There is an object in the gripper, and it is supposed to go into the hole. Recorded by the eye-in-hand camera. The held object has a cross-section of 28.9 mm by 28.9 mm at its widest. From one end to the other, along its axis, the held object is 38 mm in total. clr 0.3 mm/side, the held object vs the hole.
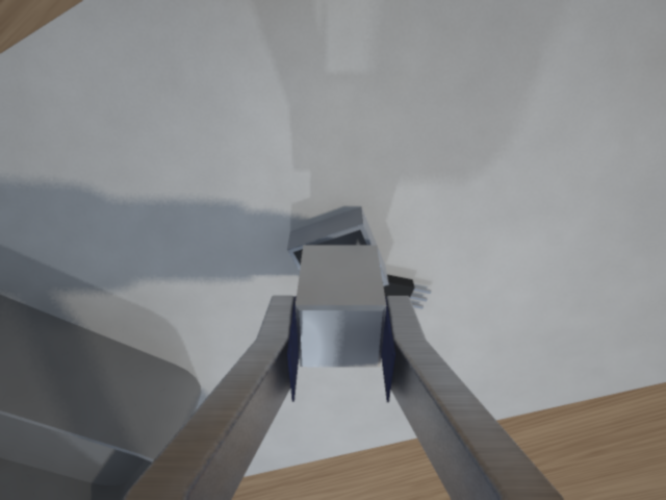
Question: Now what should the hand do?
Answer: Twist the object 21.9° counterclockwise, as seen from its back end. Then slide it straight in.
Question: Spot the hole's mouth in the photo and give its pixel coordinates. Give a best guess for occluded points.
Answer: (339, 268)
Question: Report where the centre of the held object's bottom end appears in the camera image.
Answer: (339, 272)
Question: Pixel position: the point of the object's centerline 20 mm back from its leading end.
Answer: (339, 304)
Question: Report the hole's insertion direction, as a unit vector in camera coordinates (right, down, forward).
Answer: [0.01, -0.57, 0.82]
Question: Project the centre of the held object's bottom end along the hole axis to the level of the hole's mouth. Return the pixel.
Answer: (339, 268)
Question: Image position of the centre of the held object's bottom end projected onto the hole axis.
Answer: (339, 272)
